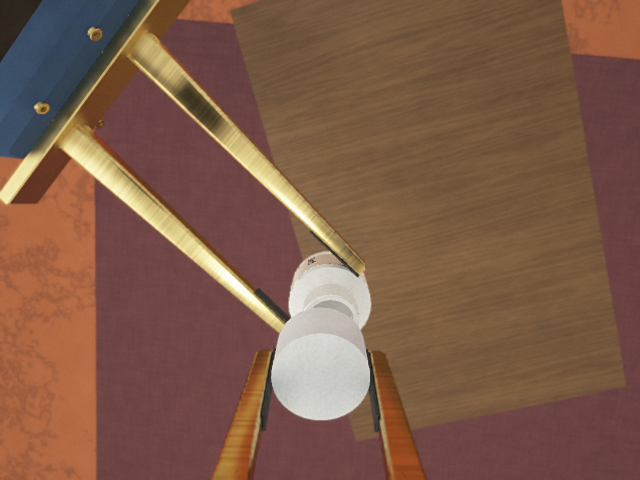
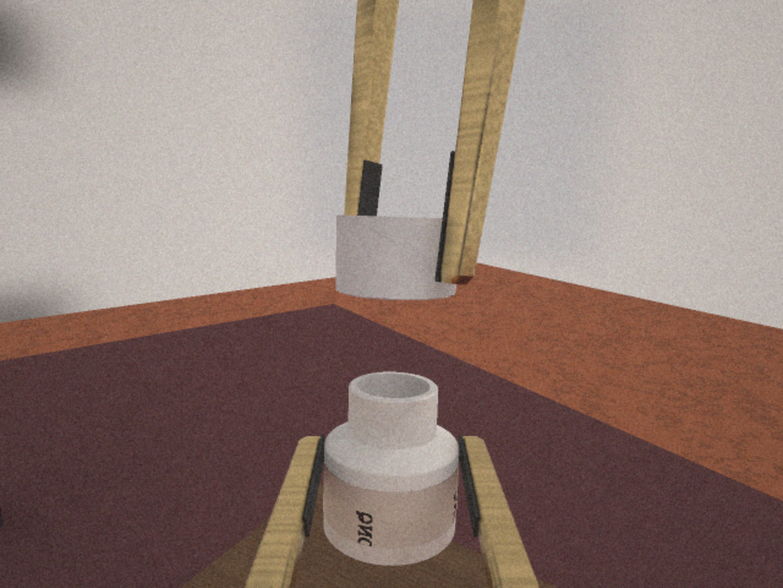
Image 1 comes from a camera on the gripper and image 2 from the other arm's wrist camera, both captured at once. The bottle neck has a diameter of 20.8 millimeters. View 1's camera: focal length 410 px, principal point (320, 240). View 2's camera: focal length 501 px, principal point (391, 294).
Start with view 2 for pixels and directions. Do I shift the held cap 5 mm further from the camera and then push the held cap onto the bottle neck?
Yes. It's already straight, so go ahead.

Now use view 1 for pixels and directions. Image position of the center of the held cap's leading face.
(320, 347)

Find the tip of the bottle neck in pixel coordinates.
(330, 322)

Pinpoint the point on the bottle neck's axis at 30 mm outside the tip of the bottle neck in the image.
(332, 370)

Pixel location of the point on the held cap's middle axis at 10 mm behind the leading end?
(320, 365)

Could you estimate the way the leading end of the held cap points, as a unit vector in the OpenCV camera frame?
[0.01, -0.26, 0.96]

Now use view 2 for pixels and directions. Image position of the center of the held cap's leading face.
(395, 290)

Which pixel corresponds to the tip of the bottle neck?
(393, 385)

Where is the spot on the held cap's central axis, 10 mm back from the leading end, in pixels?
(397, 244)

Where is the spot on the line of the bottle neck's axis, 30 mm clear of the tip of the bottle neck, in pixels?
(397, 256)

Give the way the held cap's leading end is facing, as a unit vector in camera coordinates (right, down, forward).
[-0.03, 0.99, 0.15]

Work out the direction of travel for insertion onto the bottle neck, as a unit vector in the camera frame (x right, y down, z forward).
[-0.03, 0.99, 0.15]

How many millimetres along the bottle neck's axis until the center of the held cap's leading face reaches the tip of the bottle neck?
23 mm

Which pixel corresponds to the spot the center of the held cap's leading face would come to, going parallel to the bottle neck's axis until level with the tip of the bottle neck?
(392, 392)

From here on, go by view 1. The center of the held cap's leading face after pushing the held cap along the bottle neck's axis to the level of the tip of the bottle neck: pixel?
(321, 313)

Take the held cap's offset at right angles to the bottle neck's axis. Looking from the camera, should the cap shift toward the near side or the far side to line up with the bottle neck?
Far side
